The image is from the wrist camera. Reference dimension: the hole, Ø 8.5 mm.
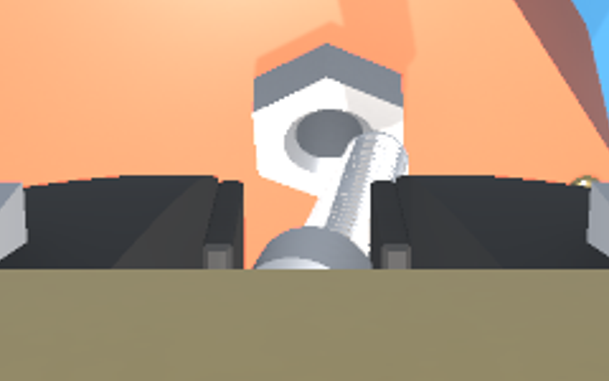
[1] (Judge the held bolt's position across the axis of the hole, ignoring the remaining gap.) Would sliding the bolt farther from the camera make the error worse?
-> No
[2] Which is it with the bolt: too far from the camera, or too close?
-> Too close to the camera, 1.8 mm.
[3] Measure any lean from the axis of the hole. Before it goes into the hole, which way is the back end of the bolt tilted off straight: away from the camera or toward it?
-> The back end is tilted 23° toward the camera.
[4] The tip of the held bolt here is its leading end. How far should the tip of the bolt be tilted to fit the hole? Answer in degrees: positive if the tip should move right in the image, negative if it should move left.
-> -12°
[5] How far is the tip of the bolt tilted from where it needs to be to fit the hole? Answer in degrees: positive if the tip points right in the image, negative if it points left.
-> +12°
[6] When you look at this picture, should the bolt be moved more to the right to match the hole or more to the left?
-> left
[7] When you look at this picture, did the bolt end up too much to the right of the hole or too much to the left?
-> right
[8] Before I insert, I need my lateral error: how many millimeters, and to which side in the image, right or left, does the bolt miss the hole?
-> 5.9 mm, right
